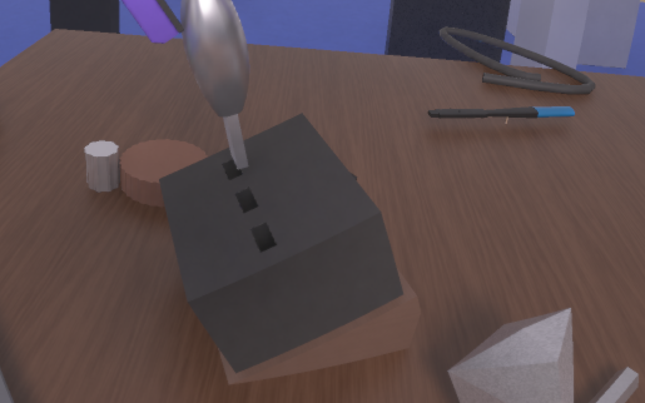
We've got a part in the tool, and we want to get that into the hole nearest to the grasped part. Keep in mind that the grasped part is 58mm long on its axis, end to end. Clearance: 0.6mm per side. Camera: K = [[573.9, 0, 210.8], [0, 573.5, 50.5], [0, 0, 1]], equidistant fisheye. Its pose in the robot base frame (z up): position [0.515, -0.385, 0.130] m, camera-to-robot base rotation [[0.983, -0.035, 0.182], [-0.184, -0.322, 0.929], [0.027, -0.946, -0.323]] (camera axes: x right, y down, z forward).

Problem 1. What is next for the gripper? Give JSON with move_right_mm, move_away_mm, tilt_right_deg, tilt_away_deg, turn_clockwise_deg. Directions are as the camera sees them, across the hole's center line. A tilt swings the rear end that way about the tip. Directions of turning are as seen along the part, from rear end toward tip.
{"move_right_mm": -3.1, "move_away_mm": 0.7, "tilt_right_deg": -10, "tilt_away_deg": 0, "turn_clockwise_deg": 0}
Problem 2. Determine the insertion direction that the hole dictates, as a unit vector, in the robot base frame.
[0.40, 0.00, -0.92]
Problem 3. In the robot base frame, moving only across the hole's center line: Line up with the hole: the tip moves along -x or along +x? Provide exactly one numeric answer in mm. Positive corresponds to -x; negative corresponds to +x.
3
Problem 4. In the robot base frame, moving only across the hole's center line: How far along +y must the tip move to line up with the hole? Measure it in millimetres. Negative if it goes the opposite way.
1
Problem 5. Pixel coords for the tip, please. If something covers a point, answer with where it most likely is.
(239, 161)
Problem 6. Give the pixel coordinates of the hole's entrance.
(232, 168)
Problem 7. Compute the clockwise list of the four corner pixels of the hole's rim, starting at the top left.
(222, 163), (235, 157), (242, 174), (229, 180)
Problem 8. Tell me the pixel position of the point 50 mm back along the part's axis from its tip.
(205, 4)
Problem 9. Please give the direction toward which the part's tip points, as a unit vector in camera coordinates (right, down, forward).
[0.20, 0.91, 0.36]
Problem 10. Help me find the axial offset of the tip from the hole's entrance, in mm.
2 mm
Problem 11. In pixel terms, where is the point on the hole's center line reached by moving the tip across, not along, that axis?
(230, 164)
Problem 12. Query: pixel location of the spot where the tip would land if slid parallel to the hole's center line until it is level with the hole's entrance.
(241, 165)
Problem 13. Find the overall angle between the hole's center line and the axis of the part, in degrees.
10 degrees
